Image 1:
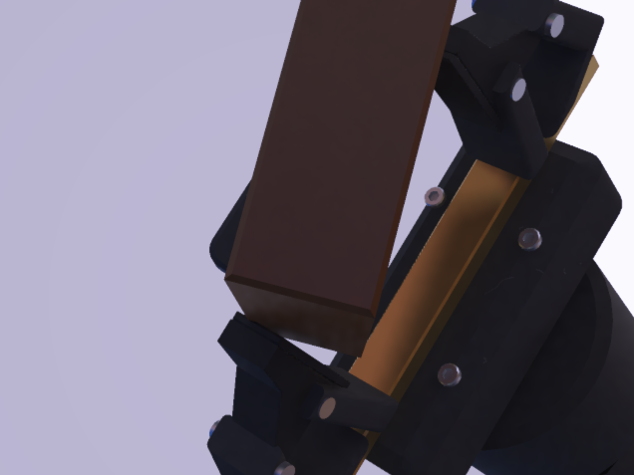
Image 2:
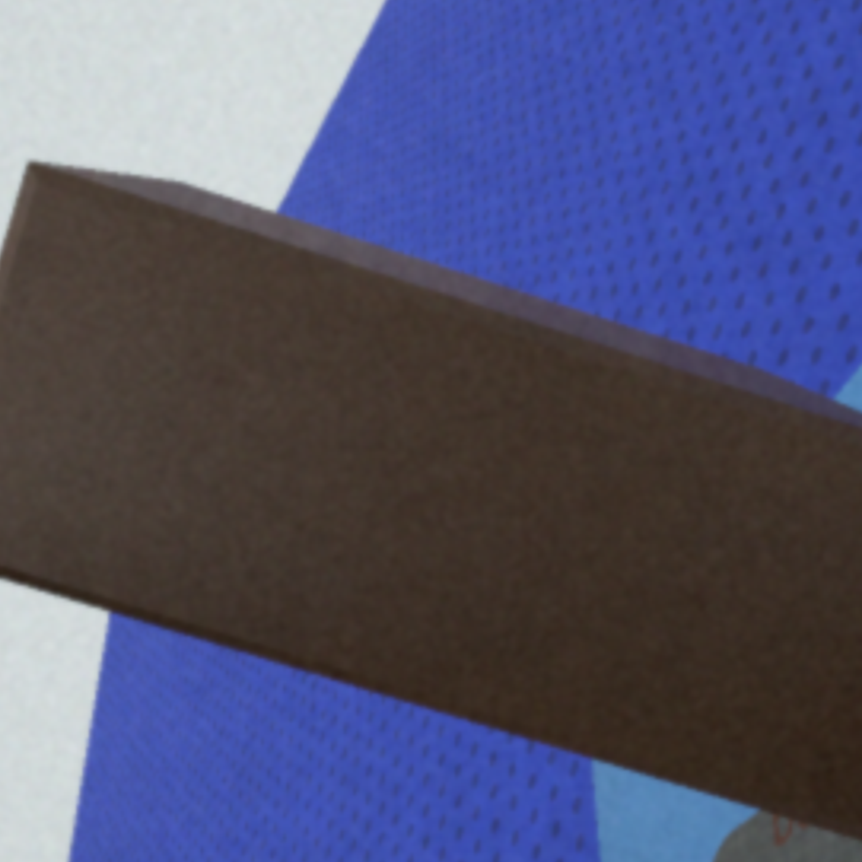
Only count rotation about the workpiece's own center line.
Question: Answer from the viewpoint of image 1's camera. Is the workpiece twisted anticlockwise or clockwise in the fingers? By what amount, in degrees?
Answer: 16 degrees anticlockwise
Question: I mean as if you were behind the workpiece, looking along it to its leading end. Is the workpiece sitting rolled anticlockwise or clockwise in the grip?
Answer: clockwise
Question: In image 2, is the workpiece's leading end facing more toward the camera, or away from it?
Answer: away
